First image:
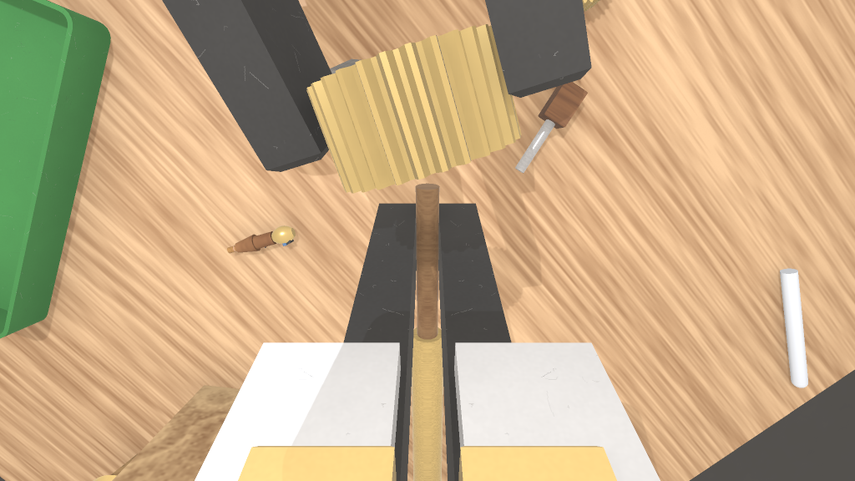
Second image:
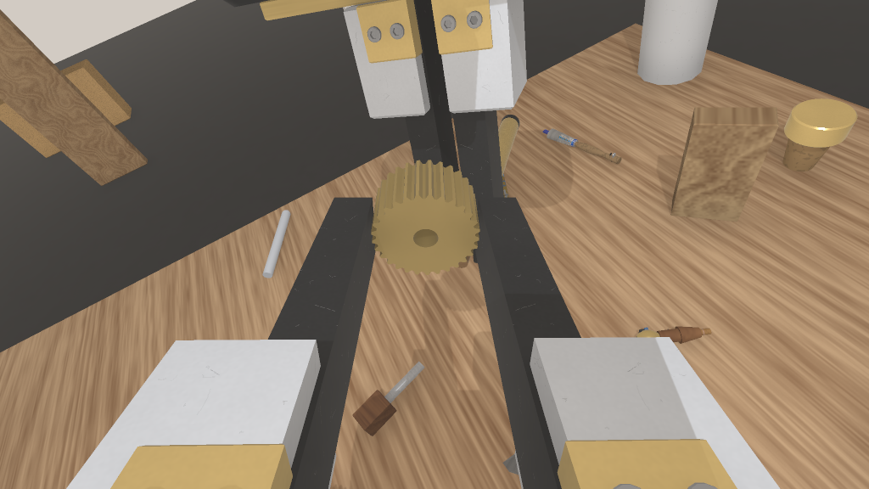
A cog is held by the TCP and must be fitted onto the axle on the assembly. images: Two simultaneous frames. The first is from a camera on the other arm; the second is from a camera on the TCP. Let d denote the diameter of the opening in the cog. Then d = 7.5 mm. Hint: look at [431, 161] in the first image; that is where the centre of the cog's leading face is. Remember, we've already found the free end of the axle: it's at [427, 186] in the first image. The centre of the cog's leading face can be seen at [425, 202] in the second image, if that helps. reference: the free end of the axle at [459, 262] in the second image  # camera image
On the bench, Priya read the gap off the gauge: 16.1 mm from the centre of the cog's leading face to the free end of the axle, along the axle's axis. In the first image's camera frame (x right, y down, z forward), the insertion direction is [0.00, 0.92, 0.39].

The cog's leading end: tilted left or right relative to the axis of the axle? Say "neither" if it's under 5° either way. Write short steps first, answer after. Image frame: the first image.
Leading end at [431, 161]
10 mm back along its center line: [414, 105]
If it were straight, that would be at [431, 102]
The difference has a component of 17.3 px left
At about 5.82 px/mm, that's 17.3 / 5.82 = 3.0 mm
Its tail end leans asin(3.0 / 10) = 17° that way, so its leading end points right
Answer: right
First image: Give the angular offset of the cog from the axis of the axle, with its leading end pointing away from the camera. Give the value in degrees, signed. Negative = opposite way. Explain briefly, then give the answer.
If it were straight, the cog would be seen about 78° from end-on
It's seen about 83° from end-on
Its tail end leans 83 - 78 = 5° away from the camera, so its leading end points towards the camera
Answer: -5
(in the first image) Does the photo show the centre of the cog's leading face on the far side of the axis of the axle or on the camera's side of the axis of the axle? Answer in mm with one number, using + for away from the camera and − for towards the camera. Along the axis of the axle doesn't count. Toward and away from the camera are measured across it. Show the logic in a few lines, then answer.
The first image: leading end at [431, 161], axle at [427, 186]
The second image: leading end at [425, 202], axle at [459, 262]
Let g be the gap along the axis, d the offset away from the first image's camera, and s the offset to the right in the first image
s ≈ 0.8 mm
In the first image it looks 4.5 mm out along the axis: 0.96 g + 0.26 d = 4.5
In the second image it looks -14.6 mm out along the axis: 0.72 g + 0.63 d + 0.27 s = -14.6
Solving: g = 16.0 mm, d = -41.8 mm
Answer: -41.8
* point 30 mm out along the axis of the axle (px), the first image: [427, 74]
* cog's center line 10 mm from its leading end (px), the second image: [425, 222]
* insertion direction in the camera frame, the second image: [0.29, -0.65, 0.70]
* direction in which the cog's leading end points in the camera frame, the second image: [-0.02, -0.69, 0.72]
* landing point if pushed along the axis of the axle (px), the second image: [439, 176]
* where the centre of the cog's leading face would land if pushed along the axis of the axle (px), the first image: [430, 243]
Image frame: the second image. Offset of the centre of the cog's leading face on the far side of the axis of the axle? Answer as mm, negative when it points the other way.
-36.6
